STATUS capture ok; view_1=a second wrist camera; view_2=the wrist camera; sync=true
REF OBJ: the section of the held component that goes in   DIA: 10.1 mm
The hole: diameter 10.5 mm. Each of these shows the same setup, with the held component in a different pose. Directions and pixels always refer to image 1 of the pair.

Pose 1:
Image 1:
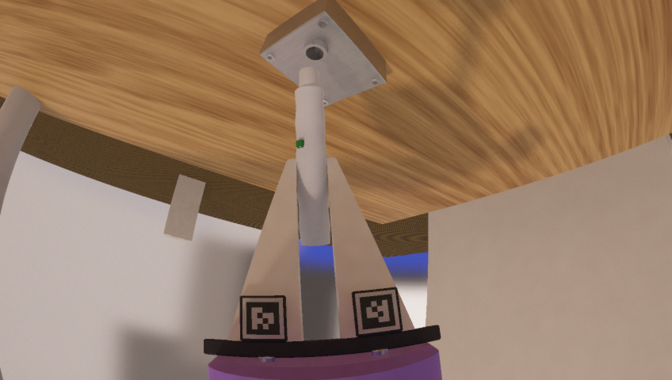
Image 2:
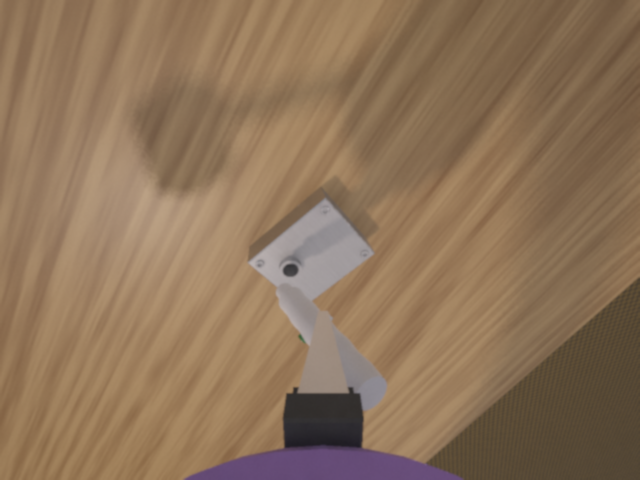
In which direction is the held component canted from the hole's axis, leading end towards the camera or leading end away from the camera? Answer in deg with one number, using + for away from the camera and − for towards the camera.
-17

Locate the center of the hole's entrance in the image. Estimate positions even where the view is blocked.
(314,53)

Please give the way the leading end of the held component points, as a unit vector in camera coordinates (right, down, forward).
[-0.05, -1.00, 0.05]

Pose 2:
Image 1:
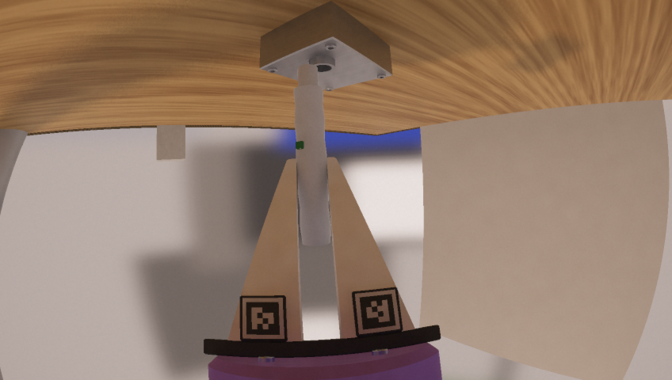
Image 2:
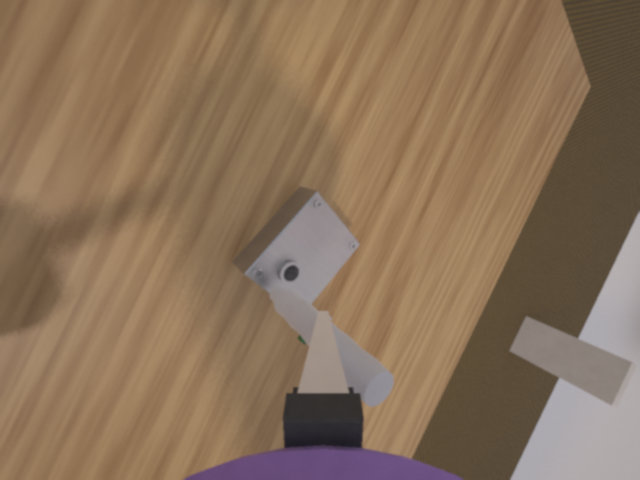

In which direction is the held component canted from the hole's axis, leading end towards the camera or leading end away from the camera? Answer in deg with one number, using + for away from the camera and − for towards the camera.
1

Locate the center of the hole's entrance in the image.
(322,68)

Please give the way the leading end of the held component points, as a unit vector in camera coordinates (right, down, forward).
[-0.06, -1.00, -0.04]
